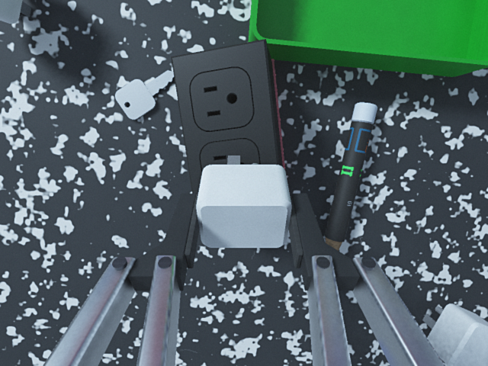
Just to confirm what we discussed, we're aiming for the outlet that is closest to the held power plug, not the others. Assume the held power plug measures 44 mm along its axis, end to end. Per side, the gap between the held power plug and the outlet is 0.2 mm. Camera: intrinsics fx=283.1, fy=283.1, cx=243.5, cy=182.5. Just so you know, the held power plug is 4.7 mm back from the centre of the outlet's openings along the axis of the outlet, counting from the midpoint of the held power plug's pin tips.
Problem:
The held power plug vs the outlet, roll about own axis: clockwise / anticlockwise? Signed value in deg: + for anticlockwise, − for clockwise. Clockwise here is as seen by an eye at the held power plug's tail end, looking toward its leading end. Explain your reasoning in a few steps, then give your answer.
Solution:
Across its leading end, its midline runs from (228, 166) to (259, 166)
Matched to the outlet, that would run from (228, 168) to (259, 164)
So it's rolled about 10° clockwise
Answer: -10

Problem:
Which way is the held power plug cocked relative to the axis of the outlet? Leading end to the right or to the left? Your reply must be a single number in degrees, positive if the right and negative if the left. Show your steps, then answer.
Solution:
Leading end at (243, 166)
30 mm back along its center line: (243, 205)
If it were straight, that would be at (232, 174)
The difference has a component of 9.5 px to the right
At about 2.23 px/mm, that's 9.5 / 2.23 = 4.3 mm
Its tail end leans asin(4.3 / 30) = 8° that way, so its leading end points to the left
Answer: -8

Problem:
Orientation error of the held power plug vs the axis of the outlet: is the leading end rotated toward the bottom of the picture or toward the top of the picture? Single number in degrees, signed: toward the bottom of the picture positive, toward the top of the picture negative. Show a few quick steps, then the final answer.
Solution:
Leading end at (243, 166)
30 mm back along its center line: (243, 205)
If it were straight, that would be at (232, 174)
The difference has a component of 32.6 px toward the bottom of the picture
At about 2.22 px/mm, that's 32.6 / 2.22 = 14.7 mm
Its tail end leans asin(14.7 / 30) = 29° that way, so its leading end points toward the top of the picture
Answer: -29

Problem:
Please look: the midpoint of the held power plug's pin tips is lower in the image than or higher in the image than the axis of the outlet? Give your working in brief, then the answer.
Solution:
Leading end at (243, 166), outlet at (230, 168)
Gap along the axis ≈ 4.7 mm
Pushed straight in, it lands at (245, 165)
Its miss has a component of 3.6 px toward the top of the picture
Scale that way ≈ 1.8 px/mm
Offset = 3.6 / 1.8 = 2.0 mm
Answer: Higher
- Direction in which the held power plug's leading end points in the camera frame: [0.00, -0.64, 0.77]
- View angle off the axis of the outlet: 14 degrees
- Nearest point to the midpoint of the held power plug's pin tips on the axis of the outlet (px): (228, 169)
